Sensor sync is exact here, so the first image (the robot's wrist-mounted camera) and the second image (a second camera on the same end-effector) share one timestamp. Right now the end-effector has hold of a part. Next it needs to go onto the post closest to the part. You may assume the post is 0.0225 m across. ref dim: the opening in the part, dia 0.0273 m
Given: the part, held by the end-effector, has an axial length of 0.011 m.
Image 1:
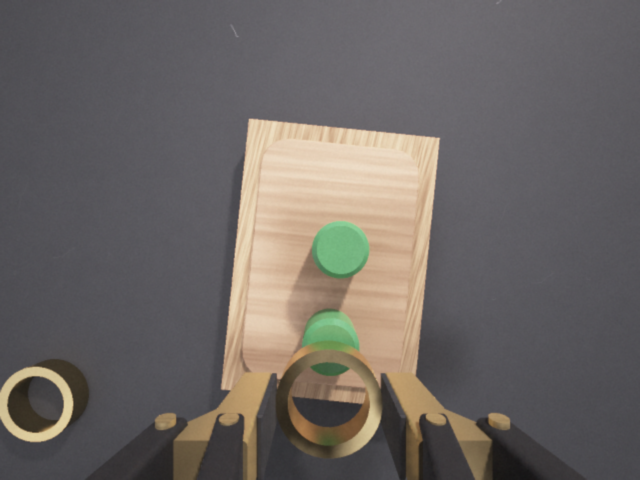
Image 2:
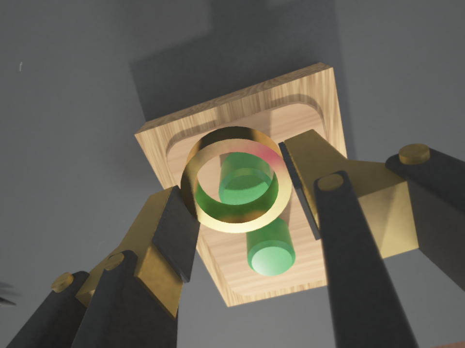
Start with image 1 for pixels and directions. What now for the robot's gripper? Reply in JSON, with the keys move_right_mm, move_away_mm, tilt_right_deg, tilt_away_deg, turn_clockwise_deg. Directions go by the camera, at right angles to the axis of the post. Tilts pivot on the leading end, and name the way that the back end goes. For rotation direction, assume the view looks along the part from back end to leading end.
{"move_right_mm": 2.1, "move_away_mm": -13.0, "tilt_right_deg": 1, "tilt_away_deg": 2, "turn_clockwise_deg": 0}
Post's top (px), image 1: (330, 348)
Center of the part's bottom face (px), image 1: (328, 389)
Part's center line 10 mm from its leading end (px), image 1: (328, 402)
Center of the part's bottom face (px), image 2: (235, 173)
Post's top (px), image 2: (246, 195)
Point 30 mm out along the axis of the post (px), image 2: (250, 250)
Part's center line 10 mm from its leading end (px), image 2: (236, 188)
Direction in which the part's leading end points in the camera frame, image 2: [-0.03, -0.49, 0.87]
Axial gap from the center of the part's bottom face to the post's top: 5 mm
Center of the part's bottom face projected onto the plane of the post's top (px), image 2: (235, 167)
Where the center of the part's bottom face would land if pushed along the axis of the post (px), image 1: (328, 383)
